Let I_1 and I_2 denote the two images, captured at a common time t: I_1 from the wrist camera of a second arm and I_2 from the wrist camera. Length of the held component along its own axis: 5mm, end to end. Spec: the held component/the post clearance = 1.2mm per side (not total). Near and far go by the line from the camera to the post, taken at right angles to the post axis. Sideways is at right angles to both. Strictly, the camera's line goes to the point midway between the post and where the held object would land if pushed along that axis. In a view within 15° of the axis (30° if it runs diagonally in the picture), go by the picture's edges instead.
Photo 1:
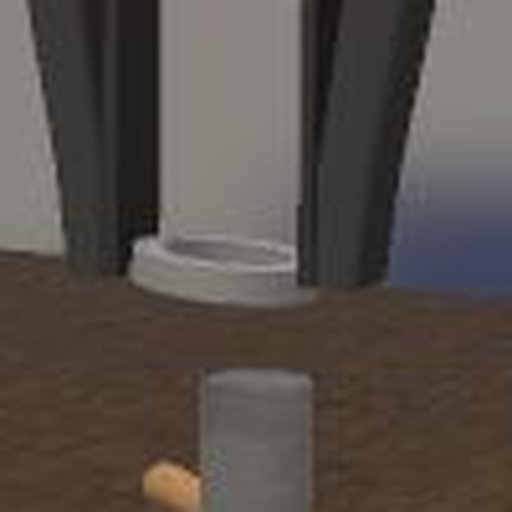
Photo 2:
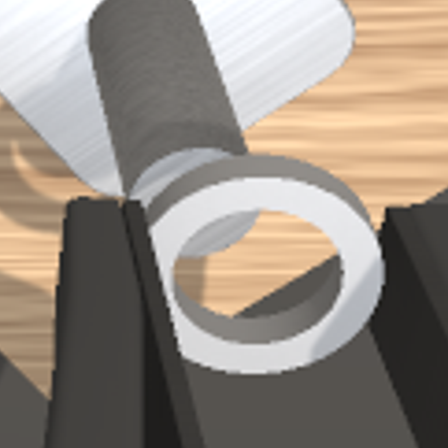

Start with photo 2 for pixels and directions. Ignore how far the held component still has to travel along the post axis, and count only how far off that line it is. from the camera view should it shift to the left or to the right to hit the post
to the left

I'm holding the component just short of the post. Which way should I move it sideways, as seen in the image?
Left.

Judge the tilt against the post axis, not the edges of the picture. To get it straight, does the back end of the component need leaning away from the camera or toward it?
Away from the camera

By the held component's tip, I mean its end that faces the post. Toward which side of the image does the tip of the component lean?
Right

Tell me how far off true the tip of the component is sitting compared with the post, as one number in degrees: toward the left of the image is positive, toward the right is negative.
-5°

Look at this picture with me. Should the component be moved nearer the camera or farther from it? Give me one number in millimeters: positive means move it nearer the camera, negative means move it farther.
-1.9 mm

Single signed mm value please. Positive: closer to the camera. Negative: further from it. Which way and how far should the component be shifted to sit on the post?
-1.9
